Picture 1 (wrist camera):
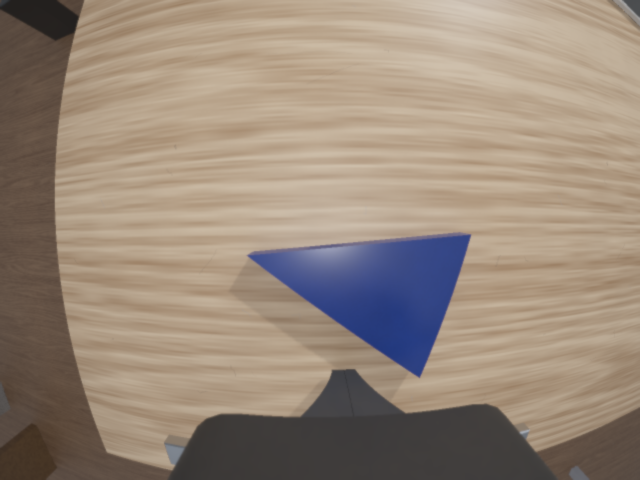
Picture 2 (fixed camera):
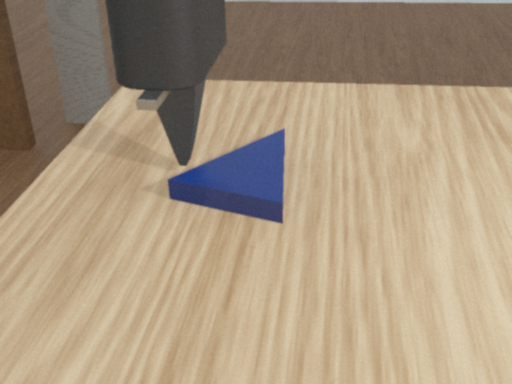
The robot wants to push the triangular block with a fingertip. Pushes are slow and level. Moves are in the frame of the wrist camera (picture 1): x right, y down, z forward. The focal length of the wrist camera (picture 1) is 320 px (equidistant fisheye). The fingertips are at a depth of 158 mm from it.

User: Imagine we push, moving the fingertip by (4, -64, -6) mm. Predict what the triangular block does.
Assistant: It slides, and turns clockwise by about 35° (seen from above).
